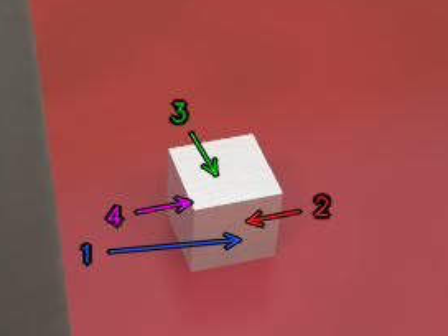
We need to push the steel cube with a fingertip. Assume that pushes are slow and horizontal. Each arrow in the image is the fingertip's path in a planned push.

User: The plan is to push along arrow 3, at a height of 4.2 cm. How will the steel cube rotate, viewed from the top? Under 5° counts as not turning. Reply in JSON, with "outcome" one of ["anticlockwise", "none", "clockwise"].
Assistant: {"outcome": "none"}

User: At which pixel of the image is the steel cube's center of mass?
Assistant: (221, 202)

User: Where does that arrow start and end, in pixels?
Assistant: From (191, 133) to (215, 174)
